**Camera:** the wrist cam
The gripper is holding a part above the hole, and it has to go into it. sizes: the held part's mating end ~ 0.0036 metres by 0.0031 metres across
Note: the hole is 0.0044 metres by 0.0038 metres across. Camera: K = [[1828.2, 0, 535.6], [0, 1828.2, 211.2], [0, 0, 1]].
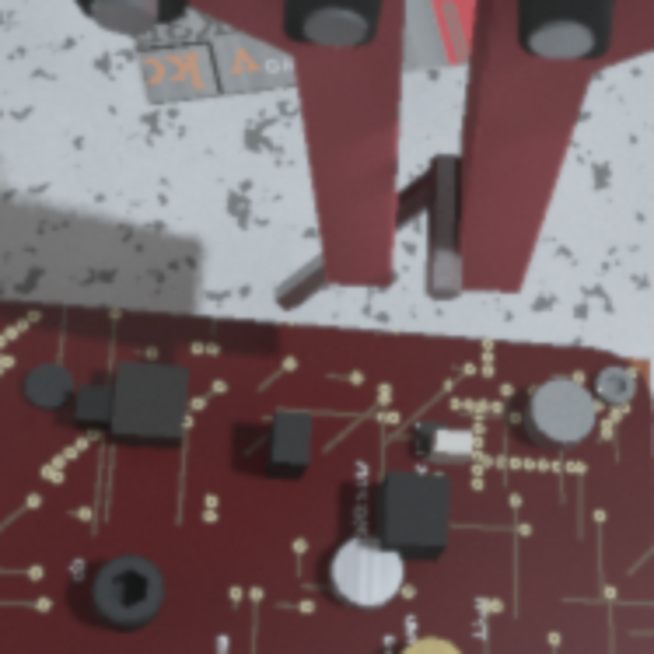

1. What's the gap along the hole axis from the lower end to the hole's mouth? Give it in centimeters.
Can't tell exactly from nearly end-on: probably 0.00 to 1.20 cm. A look from the side would settle it.
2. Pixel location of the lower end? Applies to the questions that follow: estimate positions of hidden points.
(285, 298)
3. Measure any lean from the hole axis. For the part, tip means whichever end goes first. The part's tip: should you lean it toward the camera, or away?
away
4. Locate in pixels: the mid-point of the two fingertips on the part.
(427, 206)
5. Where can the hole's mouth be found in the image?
(129, 588)
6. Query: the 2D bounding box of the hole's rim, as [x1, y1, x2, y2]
[110, 568, 148, 607]
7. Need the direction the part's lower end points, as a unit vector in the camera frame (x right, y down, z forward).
[-0.54, 0.37, 0.76]
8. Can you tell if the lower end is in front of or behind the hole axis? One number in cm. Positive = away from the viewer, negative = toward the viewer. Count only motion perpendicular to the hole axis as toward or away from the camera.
3.63
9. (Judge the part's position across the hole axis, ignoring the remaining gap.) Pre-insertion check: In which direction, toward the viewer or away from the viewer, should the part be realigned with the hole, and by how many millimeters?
Toward the viewer, 36.3 mm
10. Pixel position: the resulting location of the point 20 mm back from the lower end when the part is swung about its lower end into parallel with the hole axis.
(308, 229)
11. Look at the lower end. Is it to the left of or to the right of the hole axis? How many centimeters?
0.81 cm right
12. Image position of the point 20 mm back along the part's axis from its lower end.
(366, 236)
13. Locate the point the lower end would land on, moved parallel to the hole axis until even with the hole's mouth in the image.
(283, 303)
